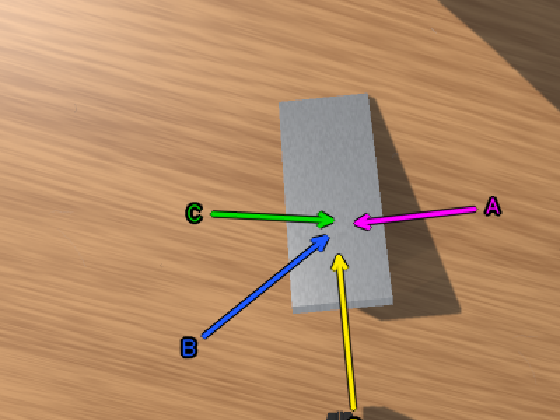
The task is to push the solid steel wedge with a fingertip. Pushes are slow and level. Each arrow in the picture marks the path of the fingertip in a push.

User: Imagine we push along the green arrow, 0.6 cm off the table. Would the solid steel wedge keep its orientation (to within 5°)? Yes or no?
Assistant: Yes
